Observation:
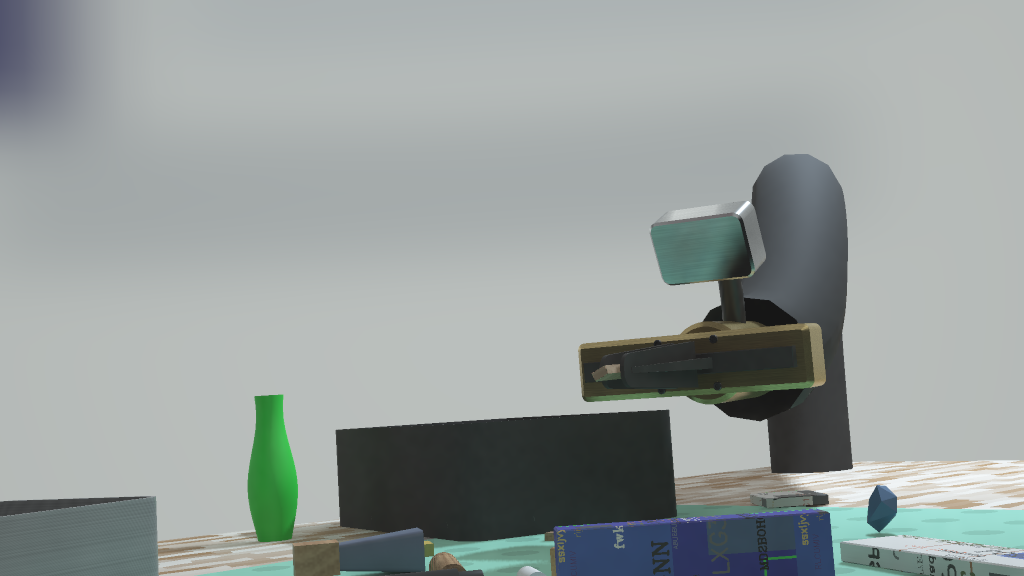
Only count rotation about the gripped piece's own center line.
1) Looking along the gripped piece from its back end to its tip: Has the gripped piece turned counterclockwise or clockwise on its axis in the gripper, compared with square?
clockwise
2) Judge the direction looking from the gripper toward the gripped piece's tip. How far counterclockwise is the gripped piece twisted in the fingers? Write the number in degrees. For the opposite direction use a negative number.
-24
